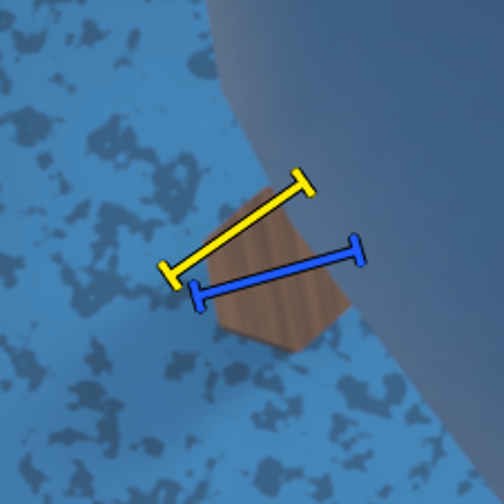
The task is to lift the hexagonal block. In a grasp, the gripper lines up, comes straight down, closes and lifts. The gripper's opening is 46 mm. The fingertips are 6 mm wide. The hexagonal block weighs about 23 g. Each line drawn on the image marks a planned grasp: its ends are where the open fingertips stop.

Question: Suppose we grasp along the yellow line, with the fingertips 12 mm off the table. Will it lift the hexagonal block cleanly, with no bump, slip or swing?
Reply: No
